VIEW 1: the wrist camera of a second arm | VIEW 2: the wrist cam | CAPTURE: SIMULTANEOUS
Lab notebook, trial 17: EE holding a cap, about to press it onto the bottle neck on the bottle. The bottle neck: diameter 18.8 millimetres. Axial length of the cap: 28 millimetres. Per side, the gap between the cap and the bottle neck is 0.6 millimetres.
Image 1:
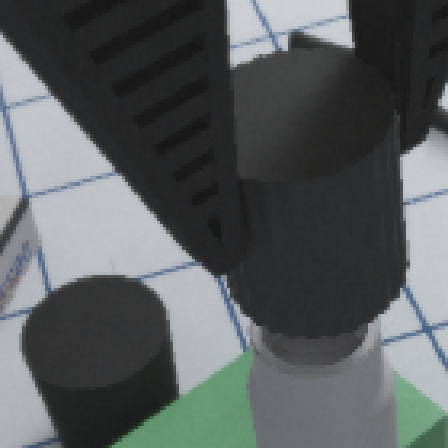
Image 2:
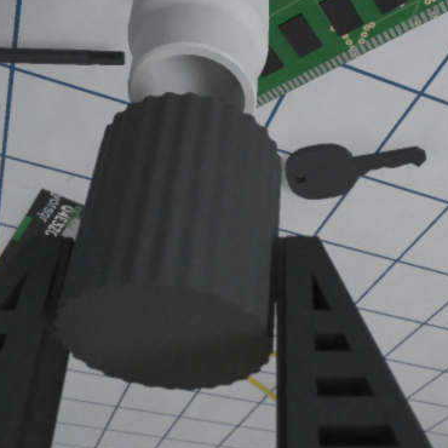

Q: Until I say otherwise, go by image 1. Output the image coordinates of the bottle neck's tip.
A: [314, 324]
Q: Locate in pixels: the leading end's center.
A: [316, 268]
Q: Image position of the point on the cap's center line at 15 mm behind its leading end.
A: [305, 189]
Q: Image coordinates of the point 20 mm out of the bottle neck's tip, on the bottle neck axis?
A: [302, 224]
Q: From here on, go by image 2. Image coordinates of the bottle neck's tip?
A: [192, 99]
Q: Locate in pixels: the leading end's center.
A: [192, 164]
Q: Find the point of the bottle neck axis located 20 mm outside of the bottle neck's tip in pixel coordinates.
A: [181, 203]
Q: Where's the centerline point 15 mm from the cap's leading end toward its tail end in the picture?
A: [179, 251]
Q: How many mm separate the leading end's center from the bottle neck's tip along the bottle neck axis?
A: 12 mm
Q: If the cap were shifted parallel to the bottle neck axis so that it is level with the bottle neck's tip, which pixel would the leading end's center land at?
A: [198, 105]
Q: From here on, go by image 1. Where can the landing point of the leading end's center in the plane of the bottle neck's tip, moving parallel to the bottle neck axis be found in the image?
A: [323, 326]
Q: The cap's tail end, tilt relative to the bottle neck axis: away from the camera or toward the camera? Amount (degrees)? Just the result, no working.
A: 1° toward
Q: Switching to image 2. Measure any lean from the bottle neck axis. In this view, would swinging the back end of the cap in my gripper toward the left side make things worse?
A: Yes
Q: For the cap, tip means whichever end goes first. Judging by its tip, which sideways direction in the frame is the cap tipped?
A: Right
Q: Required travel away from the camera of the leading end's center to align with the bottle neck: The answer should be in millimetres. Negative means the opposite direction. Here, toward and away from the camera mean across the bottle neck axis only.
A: -1
